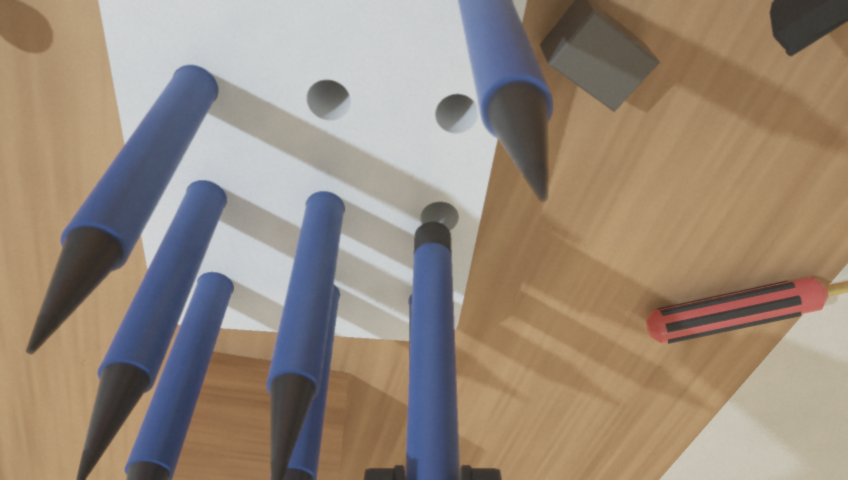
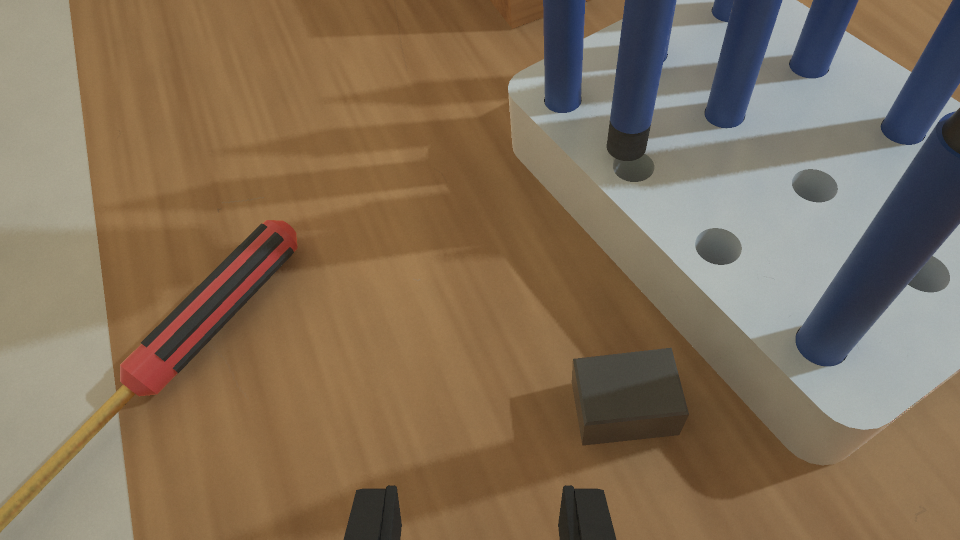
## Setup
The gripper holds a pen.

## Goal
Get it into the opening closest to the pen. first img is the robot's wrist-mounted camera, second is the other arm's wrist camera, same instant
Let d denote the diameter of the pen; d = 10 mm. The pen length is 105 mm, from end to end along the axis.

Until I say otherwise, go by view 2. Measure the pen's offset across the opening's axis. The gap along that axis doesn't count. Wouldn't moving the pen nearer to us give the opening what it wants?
Yes

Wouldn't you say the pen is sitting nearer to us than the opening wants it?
No

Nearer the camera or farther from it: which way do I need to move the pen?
Nearer the camera.

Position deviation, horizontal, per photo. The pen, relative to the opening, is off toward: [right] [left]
Left

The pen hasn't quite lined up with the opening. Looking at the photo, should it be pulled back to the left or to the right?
It should be pulled back to the right.
